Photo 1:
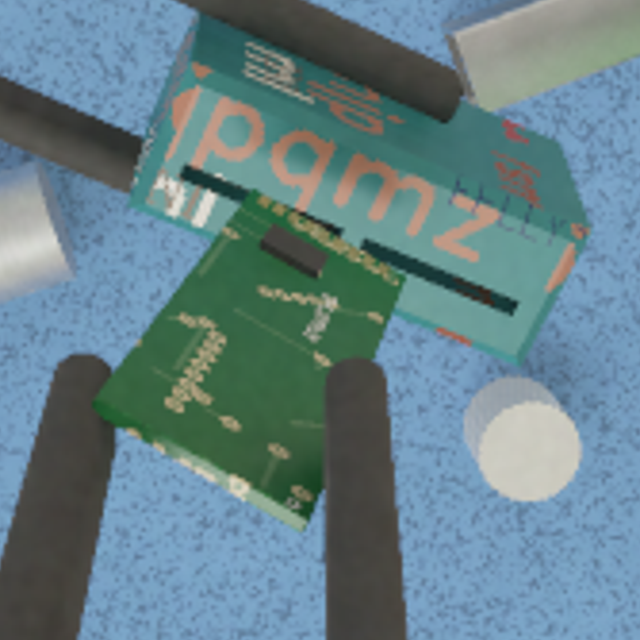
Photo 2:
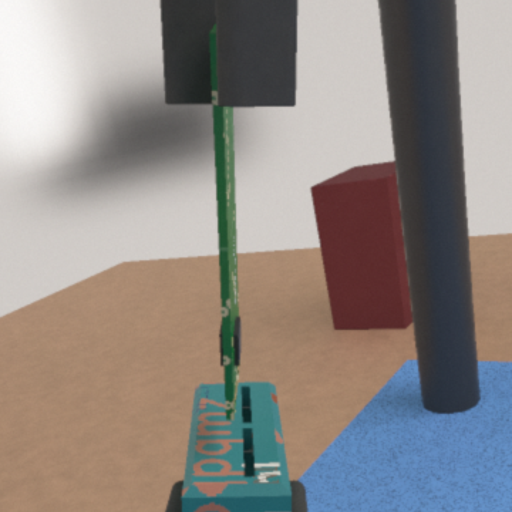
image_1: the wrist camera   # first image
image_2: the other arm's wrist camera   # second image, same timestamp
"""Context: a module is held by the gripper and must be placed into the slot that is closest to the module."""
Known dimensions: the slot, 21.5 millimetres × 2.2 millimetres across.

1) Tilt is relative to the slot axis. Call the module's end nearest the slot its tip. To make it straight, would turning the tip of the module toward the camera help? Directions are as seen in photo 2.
Yes

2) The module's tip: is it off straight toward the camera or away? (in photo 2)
Away, by 11°.

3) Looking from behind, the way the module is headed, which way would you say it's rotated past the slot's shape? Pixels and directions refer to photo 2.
Clockwise.

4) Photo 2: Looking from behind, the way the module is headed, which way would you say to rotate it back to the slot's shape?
Counterclockwise.

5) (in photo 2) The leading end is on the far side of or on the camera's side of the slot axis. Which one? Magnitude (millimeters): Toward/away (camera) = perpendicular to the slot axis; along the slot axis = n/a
far side, 7.4 mm

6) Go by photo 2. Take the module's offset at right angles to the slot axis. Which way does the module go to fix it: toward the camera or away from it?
Toward the camera, 7.4 mm.

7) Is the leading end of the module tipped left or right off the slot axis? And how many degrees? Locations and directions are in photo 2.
right, 1°

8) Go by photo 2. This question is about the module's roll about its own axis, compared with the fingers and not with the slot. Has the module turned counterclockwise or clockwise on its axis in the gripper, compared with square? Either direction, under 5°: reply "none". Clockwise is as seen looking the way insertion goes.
clockwise
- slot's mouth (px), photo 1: (261, 203)
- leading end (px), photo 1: (327, 237)
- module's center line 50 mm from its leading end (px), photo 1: (240, 390)
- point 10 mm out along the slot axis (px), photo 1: (259, 234)
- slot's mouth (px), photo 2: (248, 450)
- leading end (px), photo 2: (233, 391)
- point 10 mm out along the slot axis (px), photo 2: (248, 406)
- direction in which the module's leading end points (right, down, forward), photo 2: [0.00, 0.81, 0.59]
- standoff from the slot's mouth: 10.1 mm
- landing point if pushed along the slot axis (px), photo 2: (234, 435)
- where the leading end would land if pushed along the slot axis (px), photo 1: (326, 206)
